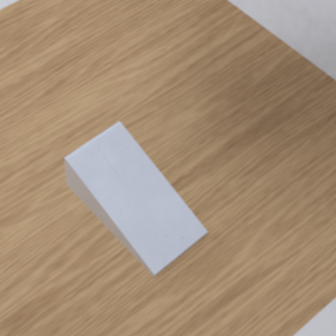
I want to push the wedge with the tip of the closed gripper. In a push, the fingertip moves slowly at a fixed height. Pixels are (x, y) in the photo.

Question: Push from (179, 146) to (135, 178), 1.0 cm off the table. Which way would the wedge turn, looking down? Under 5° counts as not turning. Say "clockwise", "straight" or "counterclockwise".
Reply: straight

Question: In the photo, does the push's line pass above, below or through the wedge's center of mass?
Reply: Through it

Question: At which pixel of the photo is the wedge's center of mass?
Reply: (123, 187)

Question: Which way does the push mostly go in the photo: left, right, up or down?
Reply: left
